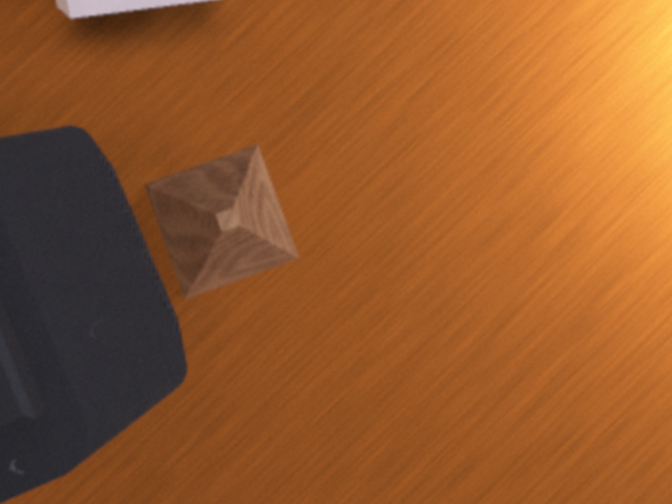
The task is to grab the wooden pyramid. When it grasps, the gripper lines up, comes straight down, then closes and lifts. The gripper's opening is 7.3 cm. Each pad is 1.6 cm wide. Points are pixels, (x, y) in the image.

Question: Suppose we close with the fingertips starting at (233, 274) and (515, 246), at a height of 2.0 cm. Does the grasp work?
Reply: No
